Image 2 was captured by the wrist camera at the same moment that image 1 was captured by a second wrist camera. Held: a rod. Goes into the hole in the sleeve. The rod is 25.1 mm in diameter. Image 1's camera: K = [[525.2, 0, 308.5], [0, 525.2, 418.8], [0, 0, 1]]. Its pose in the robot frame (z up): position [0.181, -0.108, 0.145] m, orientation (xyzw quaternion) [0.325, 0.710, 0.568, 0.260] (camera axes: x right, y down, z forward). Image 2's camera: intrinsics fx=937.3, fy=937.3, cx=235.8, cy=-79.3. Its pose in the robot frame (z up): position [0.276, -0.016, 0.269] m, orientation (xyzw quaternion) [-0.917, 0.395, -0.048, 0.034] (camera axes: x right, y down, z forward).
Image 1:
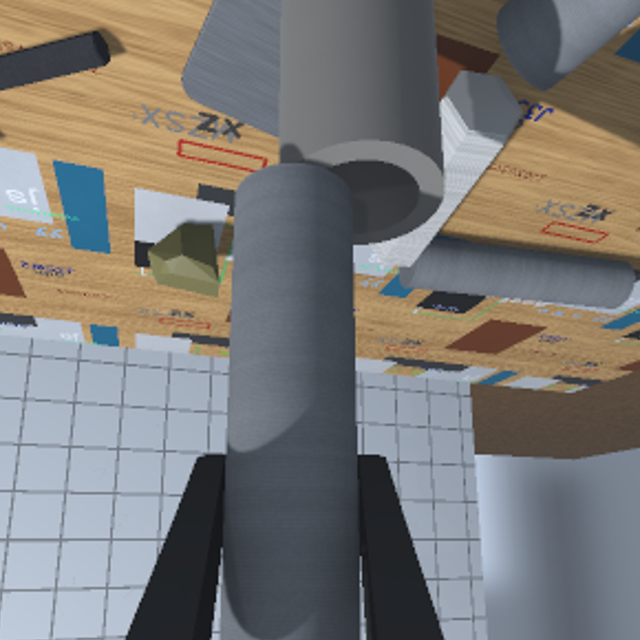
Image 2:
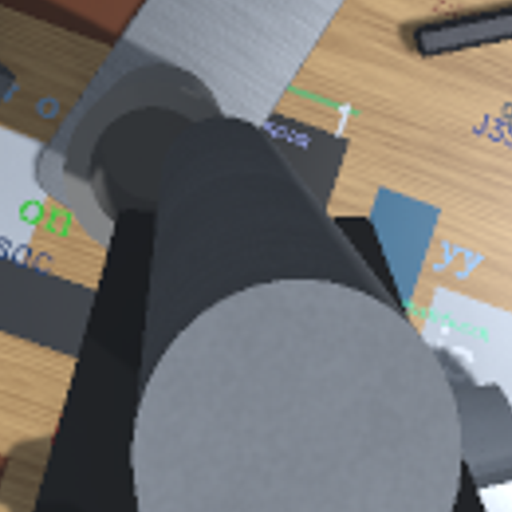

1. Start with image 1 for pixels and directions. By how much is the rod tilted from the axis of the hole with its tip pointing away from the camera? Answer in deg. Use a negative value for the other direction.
0

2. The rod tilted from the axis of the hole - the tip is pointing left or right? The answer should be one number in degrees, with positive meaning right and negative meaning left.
0

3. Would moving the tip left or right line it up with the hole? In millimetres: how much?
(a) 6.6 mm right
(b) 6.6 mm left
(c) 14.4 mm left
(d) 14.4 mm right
d

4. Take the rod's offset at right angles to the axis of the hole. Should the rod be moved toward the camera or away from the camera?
away from the camera

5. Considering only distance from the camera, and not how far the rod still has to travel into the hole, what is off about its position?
It is too close to the camera

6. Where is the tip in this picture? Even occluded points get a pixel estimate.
(293, 203)

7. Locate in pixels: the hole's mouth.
(360, 200)

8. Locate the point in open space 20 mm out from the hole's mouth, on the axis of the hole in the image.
(362, 285)

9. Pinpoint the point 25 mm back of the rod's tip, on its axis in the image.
(293, 311)

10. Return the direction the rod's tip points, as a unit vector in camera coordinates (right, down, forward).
[0.00, -0.98, 0.22]

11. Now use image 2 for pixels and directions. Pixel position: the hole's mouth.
(152, 170)

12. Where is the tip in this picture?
(223, 178)

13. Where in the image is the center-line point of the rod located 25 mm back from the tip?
(230, 203)

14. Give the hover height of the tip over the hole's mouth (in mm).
1.4

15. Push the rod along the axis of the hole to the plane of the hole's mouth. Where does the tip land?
(222, 177)

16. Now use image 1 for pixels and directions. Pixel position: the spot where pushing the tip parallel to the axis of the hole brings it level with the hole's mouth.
(293, 197)

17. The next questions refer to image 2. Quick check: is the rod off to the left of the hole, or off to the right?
It's off to the right.

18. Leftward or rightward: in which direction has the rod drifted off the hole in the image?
Rightward

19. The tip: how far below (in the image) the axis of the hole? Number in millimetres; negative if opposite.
1.6
